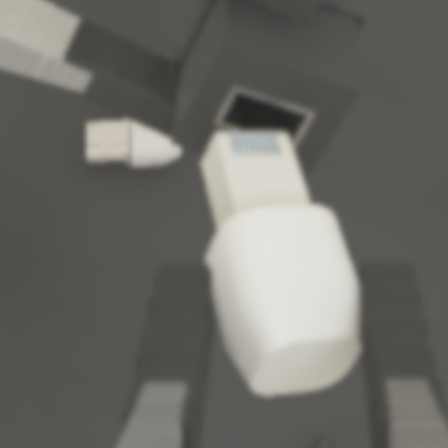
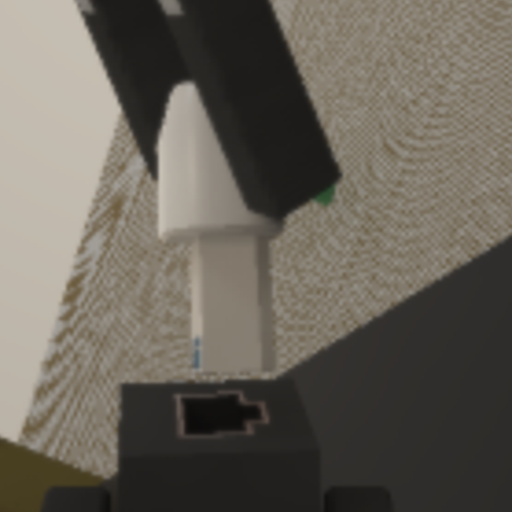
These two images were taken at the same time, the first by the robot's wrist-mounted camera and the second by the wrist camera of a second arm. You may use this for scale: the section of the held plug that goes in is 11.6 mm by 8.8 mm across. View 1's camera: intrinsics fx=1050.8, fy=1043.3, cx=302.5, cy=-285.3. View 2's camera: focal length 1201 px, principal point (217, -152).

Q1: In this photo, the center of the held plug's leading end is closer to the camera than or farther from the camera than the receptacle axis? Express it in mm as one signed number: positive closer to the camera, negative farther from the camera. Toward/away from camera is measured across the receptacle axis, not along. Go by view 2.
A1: +2
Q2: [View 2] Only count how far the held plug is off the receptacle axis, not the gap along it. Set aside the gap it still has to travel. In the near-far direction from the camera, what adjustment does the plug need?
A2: Move it farther from the camera.
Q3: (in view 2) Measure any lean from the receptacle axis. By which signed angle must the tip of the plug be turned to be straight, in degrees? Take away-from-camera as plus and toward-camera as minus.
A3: +18°
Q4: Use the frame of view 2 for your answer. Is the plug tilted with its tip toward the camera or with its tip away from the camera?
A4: It's tilted 18° with its tip toward the camera.
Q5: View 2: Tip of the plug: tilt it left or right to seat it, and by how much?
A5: Left by 2°
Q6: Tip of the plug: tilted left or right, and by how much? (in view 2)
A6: Right by 2°
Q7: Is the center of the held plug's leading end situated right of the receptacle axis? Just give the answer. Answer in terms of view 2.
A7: Yes
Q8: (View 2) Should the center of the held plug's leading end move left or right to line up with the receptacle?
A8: Left
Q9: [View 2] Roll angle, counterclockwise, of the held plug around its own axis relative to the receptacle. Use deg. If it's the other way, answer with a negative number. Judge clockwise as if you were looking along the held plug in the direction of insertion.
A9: +3
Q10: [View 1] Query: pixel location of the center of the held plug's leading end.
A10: (244, 147)
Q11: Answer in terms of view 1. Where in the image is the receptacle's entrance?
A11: (264, 118)
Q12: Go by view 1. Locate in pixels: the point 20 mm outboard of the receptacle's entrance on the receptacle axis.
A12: (258, 229)
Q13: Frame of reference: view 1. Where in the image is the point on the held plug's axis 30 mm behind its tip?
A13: (300, 344)
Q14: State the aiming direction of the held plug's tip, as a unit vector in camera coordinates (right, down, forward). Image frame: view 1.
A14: [-0.28, -0.50, 0.82]
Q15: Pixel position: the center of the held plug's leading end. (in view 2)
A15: (226, 373)
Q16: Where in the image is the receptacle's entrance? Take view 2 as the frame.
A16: (212, 414)
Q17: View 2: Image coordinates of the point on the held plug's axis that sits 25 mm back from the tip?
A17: (217, 154)
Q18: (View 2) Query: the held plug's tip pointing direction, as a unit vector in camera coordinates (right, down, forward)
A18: [0.04, 0.92, -0.40]
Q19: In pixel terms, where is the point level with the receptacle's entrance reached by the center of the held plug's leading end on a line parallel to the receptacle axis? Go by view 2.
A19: (226, 421)
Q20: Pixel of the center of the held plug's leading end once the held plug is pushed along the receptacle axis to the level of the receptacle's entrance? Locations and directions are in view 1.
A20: (246, 120)
